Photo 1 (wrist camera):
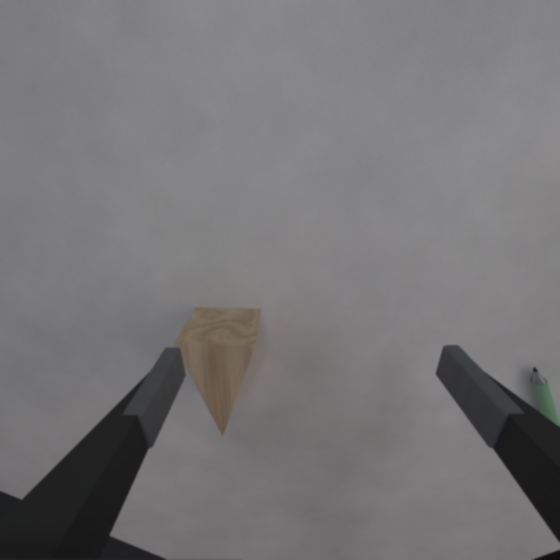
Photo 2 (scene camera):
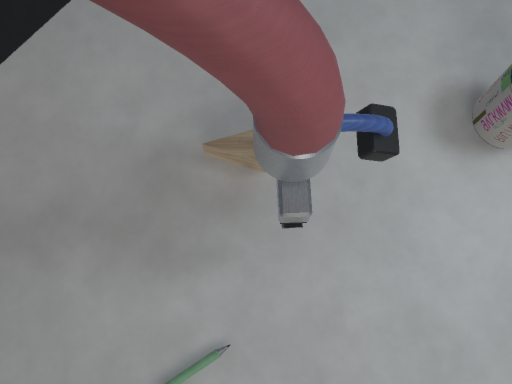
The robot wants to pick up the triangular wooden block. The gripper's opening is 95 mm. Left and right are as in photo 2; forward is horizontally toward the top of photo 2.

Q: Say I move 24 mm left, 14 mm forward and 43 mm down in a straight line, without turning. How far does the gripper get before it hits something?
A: About 39 mm
